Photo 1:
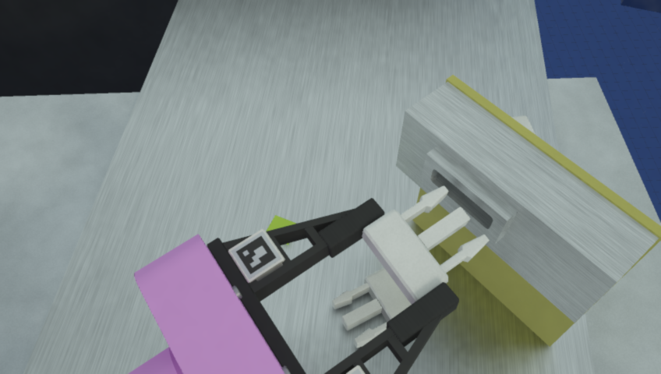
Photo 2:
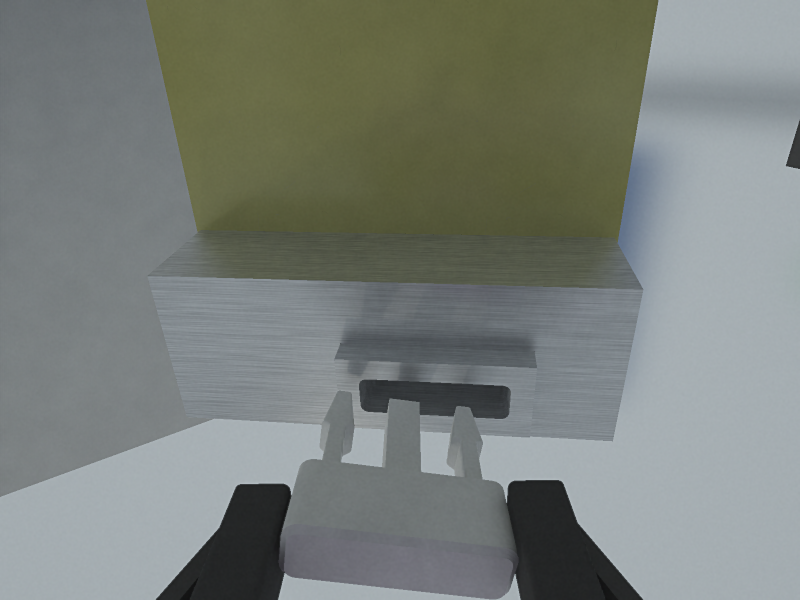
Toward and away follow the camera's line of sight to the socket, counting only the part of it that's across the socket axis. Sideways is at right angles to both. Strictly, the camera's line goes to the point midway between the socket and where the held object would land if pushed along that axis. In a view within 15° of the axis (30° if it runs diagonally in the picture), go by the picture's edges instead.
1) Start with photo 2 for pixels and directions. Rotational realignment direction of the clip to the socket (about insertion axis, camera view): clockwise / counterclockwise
counterclockwise

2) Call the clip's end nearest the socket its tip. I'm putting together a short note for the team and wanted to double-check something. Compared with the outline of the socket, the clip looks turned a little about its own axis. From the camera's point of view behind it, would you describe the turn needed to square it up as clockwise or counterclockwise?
Counterclockwise

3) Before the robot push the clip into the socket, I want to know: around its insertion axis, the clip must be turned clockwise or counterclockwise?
Counterclockwise

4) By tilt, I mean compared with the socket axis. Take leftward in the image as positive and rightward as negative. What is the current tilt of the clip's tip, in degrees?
5°

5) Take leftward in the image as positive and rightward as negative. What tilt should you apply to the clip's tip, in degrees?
-5°

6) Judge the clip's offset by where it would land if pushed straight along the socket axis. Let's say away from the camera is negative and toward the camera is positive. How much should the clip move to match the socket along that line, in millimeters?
+1.1 mm

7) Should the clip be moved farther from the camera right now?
No

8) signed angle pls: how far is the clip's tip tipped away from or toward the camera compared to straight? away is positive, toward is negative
+6°

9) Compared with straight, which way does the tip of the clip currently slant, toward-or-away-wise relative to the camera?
Away from the camera

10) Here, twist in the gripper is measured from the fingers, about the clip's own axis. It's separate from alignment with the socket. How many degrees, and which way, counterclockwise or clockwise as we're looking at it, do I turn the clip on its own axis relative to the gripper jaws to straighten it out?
10 degrees counterclockwise

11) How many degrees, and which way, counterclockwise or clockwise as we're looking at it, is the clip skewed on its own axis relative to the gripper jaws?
10 degrees clockwise

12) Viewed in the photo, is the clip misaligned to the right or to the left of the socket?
Left

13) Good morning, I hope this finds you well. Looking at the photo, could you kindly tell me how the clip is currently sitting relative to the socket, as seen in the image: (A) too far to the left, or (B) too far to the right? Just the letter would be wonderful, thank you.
A

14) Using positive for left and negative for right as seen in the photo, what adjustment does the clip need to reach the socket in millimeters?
-6.5 mm
